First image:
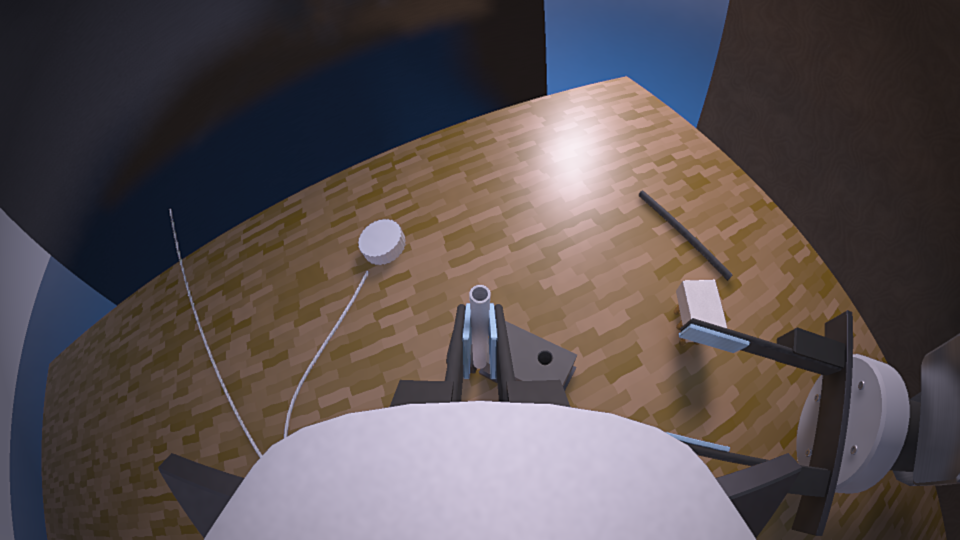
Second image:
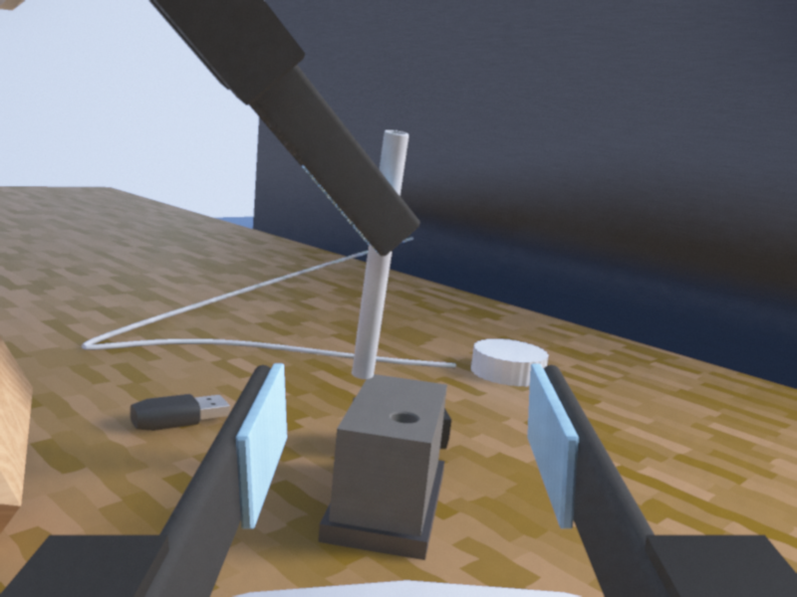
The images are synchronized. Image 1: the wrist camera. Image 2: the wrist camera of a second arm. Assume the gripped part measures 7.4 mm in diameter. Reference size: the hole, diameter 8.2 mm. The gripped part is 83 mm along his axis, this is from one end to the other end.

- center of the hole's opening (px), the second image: [404, 417]

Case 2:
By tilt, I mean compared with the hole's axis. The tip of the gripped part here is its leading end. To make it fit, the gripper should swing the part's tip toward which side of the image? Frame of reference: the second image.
Right

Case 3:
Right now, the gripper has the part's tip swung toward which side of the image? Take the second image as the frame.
Left

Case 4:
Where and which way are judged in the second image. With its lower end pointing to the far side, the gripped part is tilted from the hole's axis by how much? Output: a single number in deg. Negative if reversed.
7

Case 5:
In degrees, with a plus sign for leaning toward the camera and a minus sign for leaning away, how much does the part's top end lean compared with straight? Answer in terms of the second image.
+7°
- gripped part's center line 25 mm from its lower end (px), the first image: [480, 347]
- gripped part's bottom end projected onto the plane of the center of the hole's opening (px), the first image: [480, 362]
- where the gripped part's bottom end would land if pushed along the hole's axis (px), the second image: [362, 375]
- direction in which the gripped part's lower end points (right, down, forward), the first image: [0.00, 0.52, 0.85]
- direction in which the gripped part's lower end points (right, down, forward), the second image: [-0.15, 0.93, 0.34]
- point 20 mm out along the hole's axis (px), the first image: [546, 346]
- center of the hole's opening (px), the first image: [545, 358]

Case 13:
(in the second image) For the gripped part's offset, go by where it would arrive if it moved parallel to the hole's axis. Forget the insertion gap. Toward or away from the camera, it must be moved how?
Toward the camera

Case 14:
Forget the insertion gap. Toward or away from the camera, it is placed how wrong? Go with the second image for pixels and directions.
Too far away from the camera
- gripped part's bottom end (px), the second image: [362, 374]
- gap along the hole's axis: 0.6 mm
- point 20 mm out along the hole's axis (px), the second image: [411, 353]
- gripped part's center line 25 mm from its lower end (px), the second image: [372, 306]
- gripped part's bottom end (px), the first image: [480, 362]

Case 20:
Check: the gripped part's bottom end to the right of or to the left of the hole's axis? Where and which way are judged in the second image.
left

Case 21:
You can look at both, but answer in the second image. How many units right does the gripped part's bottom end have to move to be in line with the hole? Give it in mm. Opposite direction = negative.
14.7
